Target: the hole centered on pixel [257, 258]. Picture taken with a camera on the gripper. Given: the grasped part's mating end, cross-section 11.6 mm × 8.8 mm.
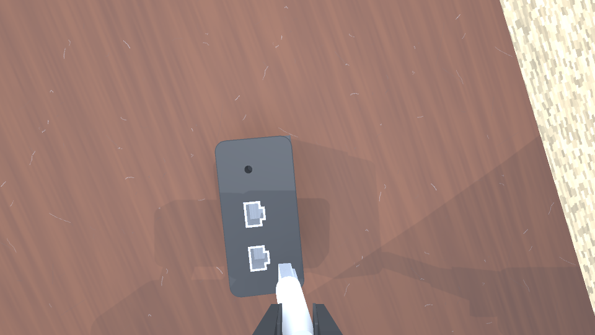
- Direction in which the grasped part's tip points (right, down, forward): [-0.16, -0.16, 0.97]
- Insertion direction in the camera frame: [-0.06, -0.06, 1.00]
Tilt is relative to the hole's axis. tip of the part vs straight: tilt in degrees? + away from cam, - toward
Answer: -5°
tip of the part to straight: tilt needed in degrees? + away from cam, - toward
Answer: +5°
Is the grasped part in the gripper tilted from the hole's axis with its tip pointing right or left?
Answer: Left
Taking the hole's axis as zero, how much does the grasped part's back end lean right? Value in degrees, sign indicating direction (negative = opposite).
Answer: 6
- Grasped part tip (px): (284, 273)
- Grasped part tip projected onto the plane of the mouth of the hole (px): (284, 265)
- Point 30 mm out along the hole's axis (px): (252, 282)
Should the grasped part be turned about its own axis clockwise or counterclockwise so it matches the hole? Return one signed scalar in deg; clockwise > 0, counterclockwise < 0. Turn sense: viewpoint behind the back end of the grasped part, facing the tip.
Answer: -5
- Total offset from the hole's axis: 15.6 mm
